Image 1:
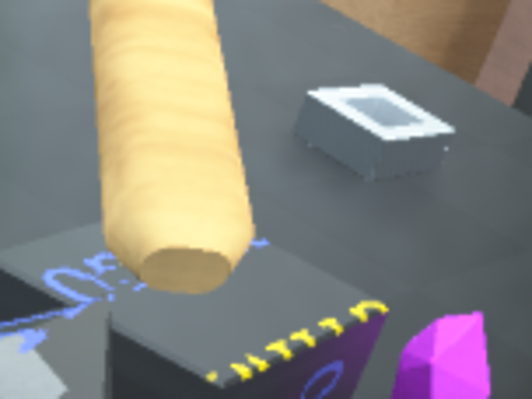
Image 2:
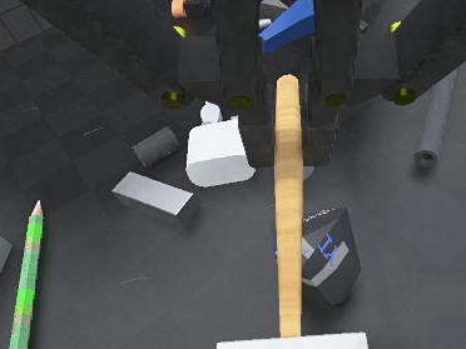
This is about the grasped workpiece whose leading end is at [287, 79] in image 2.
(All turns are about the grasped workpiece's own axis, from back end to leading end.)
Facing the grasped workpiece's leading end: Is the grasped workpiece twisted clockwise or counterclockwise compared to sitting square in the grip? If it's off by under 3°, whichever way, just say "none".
Clockwise
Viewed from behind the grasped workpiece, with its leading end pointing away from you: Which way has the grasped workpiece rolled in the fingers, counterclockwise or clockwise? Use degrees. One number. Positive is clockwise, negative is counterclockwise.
-8
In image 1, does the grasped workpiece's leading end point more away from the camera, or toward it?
Toward
